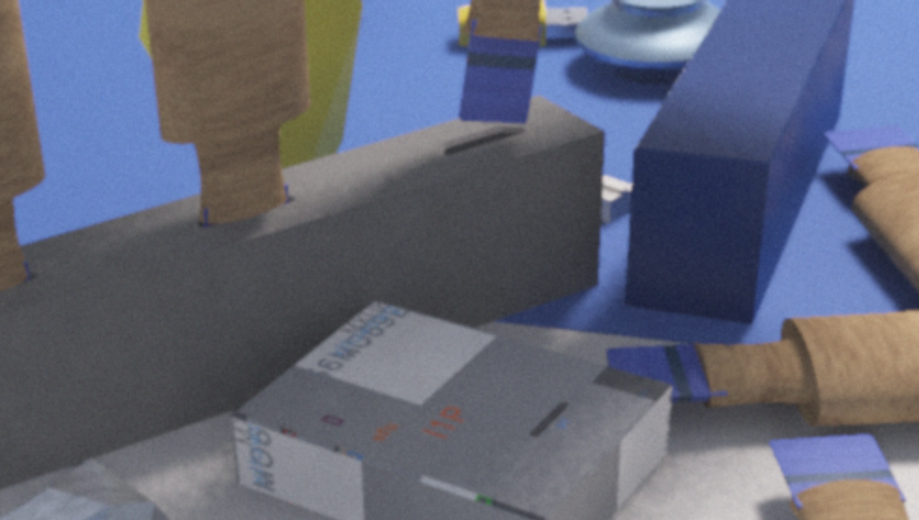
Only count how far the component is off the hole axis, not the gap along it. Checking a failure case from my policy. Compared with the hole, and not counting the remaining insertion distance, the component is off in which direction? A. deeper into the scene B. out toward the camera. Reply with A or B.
B
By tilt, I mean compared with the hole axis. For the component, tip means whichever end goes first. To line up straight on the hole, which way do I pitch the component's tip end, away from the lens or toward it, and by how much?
Away from the lens, 19°
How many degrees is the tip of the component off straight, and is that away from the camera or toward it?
19°, toward the camera
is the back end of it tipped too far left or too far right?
right
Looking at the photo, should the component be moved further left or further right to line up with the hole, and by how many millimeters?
Further left, 2.0 mm
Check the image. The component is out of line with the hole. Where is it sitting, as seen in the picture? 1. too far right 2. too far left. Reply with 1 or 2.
1
